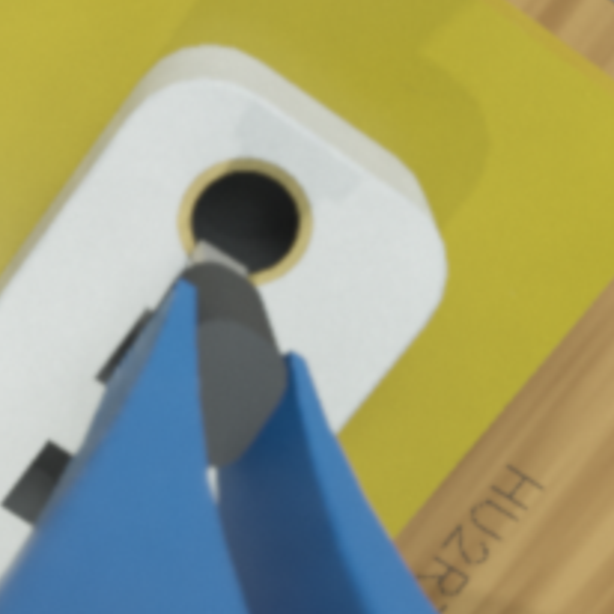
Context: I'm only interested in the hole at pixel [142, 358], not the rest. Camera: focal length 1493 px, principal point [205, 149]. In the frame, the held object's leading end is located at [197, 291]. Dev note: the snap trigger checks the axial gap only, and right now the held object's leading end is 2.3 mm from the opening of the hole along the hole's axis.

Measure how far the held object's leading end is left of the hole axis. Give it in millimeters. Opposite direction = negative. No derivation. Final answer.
-5.8

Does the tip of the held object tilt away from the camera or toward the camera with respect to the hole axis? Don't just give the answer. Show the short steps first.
Tip at [197, 291]
30 mm back along its center line: [208, 363]
If it were straight, that would be at [188, 393]
The difference has a component of 31.5 px toward the camera
At about 8.74 px/mm, that's 31.5 / 8.74 = 3.6 mm
Its rear end leans asin(3.6 / 30) = 7° that way, so its tip points away from the camera
Final answer: away

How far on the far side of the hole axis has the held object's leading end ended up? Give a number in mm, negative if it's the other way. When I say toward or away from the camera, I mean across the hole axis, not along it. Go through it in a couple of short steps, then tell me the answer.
Tip at [197, 291], hole at [142, 358]
Gap along the axis ≈ 2.3 mm
Pushed straight in, it lands at [197, 285]
Its miss has a component of 79.3 px toward the camera
Scale that way ≈ 7.31 px/mm
Offset = 79.3 / 7.31 = 10.8 mm
Final answer: -10.8

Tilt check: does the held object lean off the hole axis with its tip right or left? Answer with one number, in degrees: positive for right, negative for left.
-3

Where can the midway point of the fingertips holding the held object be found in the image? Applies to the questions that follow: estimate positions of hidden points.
[205, 367]

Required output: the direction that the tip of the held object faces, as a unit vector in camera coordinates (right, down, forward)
[-0.05, -0.16, 0.99]

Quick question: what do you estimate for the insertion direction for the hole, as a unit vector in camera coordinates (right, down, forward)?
[0.03, -0.27, 0.96]

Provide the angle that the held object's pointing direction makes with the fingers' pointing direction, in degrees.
5°

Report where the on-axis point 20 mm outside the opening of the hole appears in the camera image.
[130, 427]

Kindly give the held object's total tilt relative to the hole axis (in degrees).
8°
